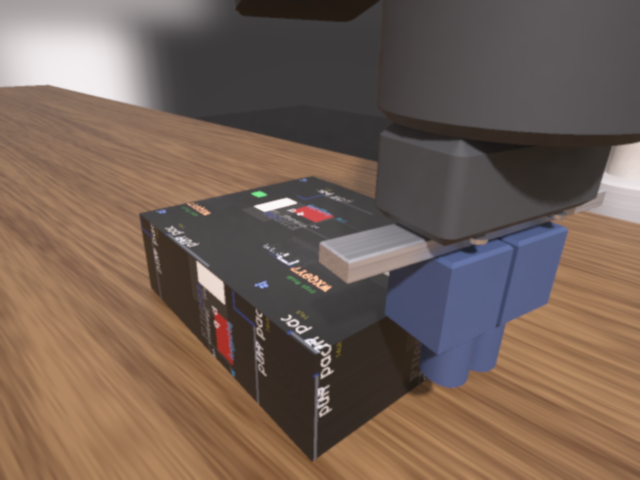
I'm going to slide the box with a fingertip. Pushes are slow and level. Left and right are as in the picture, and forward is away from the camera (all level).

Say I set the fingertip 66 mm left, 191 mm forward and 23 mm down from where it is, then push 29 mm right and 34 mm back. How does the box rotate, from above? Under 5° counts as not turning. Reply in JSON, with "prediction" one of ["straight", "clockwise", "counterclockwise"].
{"prediction": "clockwise"}
